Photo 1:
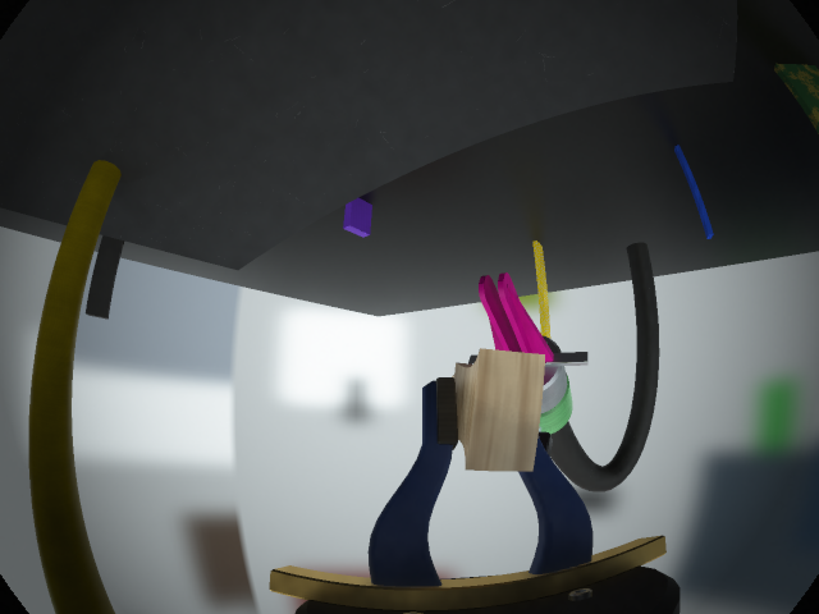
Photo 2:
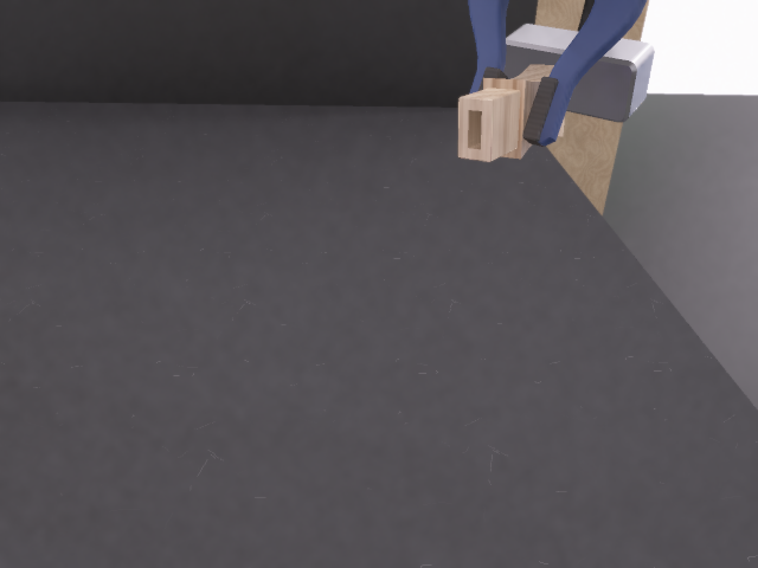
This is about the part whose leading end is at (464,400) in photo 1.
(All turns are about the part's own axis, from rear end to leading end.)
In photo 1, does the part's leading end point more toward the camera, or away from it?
Away

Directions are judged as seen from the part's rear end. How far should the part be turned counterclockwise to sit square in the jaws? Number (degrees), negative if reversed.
6
